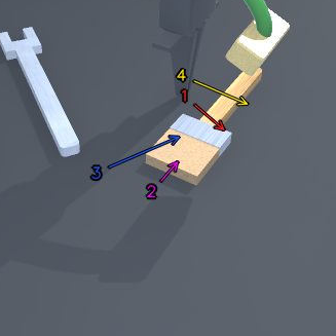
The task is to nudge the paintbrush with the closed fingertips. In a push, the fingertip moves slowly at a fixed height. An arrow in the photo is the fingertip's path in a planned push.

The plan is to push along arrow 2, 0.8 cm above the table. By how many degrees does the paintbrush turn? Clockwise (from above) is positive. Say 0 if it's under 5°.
0
